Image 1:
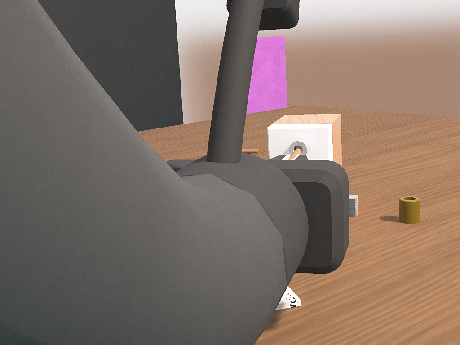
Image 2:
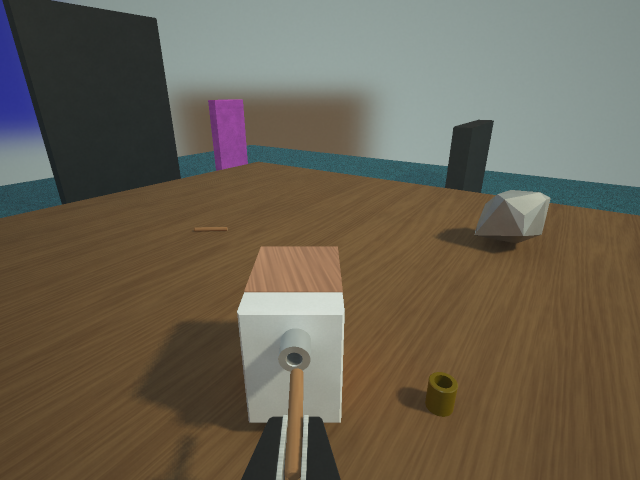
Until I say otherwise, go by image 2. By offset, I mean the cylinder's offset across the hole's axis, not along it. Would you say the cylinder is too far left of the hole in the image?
No
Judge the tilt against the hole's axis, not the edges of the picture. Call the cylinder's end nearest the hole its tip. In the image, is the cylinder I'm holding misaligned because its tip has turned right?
No
